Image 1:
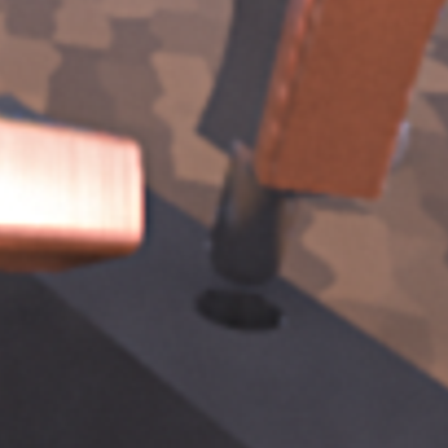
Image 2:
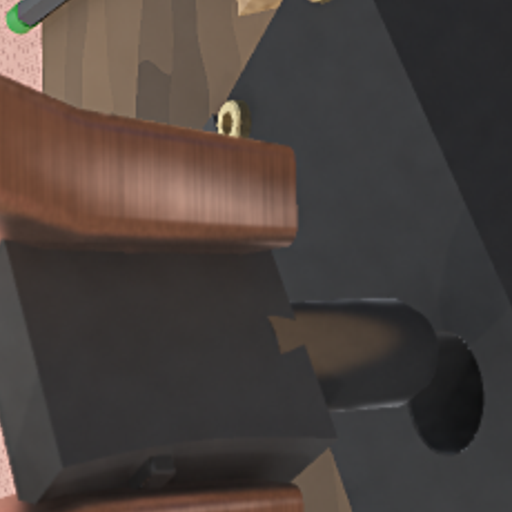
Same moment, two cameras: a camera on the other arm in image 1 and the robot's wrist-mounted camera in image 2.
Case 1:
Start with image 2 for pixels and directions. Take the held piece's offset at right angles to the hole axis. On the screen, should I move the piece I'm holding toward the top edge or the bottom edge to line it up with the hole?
bottom
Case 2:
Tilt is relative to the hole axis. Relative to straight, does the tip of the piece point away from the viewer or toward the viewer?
away
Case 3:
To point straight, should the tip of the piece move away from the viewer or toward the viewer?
toward
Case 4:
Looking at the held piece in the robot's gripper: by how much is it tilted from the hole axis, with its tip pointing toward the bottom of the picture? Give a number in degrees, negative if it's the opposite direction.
-1
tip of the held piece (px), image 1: (240, 271)
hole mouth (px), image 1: (238, 309)
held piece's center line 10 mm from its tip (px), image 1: (256, 211)
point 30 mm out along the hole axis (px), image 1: (281, 118)
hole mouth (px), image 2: (443, 393)
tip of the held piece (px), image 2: (412, 350)
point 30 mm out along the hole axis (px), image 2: (200, 408)
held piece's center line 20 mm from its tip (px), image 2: (255, 361)
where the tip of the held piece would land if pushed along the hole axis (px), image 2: (442, 349)
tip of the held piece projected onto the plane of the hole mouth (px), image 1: (235, 295)
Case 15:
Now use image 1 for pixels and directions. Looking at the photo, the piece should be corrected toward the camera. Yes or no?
Yes
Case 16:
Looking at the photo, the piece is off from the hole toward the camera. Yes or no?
No
